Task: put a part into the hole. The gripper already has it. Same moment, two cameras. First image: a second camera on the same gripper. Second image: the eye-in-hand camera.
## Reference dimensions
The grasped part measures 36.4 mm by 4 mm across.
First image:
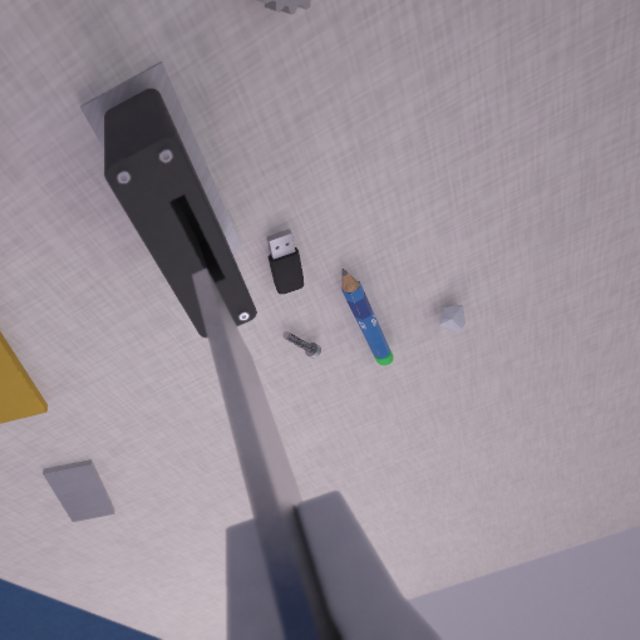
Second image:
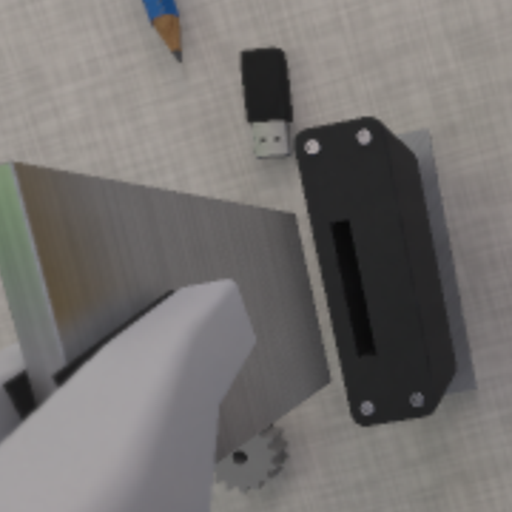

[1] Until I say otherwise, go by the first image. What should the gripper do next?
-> It's lined up and straight, so guide it straight in.
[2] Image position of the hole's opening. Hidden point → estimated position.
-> (199, 243)
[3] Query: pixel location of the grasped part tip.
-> (224, 319)
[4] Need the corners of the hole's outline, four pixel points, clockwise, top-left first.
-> (169, 202), (184, 194), (225, 278), (212, 284)
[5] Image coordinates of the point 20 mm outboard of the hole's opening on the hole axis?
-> (210, 276)
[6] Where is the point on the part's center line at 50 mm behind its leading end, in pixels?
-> (279, 493)
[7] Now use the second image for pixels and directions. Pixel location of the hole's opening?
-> (353, 290)
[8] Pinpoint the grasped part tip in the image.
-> (305, 300)
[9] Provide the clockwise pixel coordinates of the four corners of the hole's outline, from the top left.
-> (329, 223), (348, 219), (376, 355), (357, 358)
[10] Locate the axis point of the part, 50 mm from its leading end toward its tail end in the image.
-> (190, 326)
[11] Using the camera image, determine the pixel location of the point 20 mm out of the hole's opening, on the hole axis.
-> (332, 294)
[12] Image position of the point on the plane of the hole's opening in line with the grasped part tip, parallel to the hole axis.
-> (353, 290)
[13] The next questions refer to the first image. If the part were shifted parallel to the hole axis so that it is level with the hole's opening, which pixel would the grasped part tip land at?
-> (199, 243)
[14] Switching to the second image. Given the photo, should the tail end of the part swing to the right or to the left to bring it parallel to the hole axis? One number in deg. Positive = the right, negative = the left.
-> -0.6
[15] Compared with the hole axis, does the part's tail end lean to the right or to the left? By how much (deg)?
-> Right, 0.6 deg
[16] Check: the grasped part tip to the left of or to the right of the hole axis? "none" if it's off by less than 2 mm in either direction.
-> none
